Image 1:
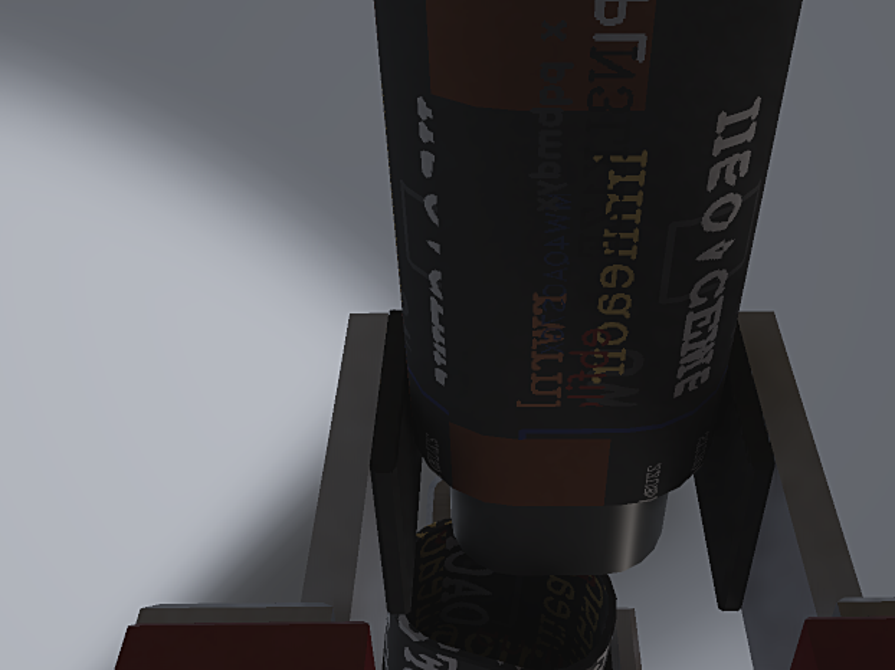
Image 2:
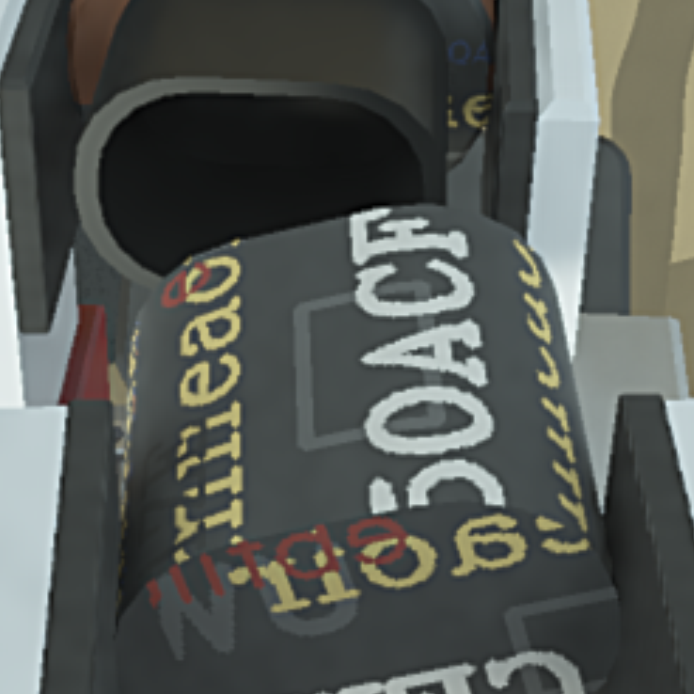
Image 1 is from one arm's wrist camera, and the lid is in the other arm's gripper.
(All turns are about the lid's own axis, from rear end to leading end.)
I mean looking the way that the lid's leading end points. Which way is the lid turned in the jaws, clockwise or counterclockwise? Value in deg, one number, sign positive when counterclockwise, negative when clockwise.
+15
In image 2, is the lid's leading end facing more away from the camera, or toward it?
away
